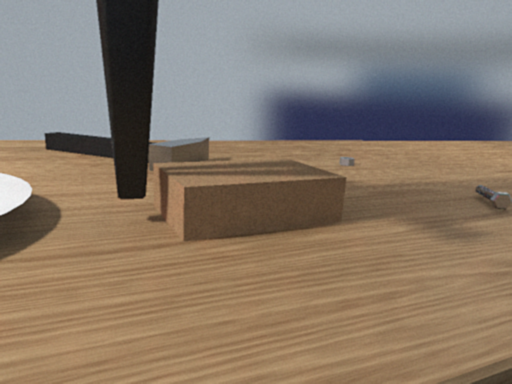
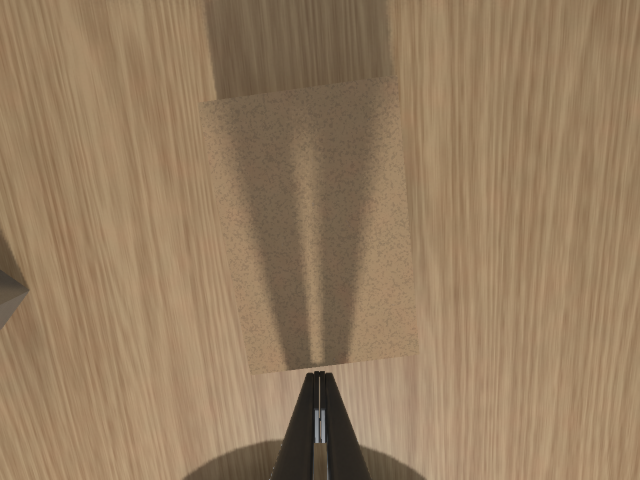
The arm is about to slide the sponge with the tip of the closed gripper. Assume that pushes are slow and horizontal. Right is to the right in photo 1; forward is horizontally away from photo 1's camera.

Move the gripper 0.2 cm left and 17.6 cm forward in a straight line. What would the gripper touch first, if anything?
The sponge
